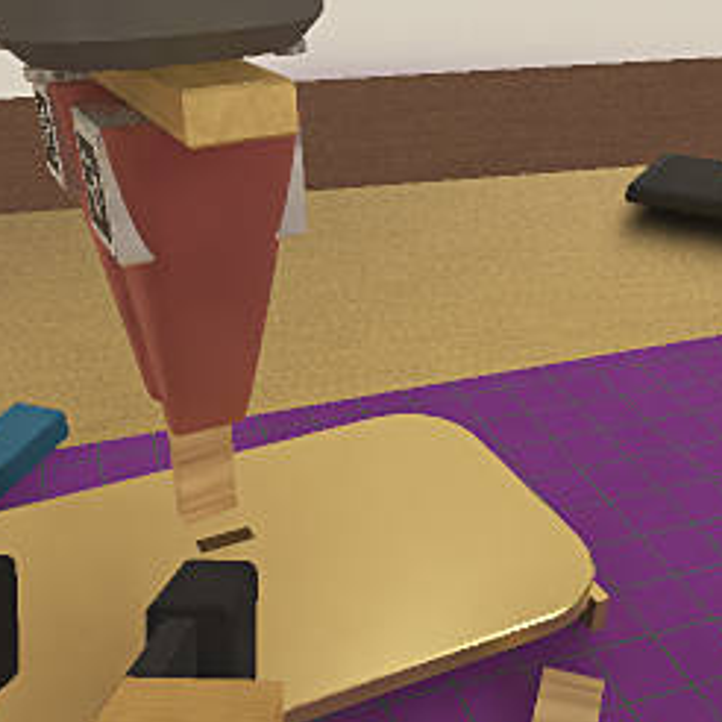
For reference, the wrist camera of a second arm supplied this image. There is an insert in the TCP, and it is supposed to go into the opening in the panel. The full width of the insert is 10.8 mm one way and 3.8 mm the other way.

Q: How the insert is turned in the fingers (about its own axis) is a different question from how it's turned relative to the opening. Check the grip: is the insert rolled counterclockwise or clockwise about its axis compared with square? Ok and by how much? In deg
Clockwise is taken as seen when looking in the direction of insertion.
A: 6.1° counterclockwise
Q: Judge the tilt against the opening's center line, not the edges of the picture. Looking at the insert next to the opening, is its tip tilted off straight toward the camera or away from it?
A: Its tip is tilted off away from the camera.
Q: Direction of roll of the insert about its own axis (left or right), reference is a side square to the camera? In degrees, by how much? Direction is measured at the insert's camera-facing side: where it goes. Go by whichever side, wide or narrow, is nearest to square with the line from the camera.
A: 19.8° right
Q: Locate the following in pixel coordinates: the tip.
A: (207, 510)
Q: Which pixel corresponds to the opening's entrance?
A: (225, 539)
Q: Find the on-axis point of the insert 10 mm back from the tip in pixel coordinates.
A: (203, 471)
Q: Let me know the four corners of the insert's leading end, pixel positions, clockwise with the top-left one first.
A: (178, 513), (229, 496), (237, 507), (185, 525)
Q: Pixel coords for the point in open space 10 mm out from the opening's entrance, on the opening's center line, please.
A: (220, 499)
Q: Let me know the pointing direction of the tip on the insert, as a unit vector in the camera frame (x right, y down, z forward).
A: [-0.03, 0.76, 0.65]
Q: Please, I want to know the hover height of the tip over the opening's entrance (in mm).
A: 8.0
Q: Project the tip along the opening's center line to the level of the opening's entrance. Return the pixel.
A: (212, 542)
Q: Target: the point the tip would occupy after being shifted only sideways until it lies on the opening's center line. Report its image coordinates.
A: (221, 508)
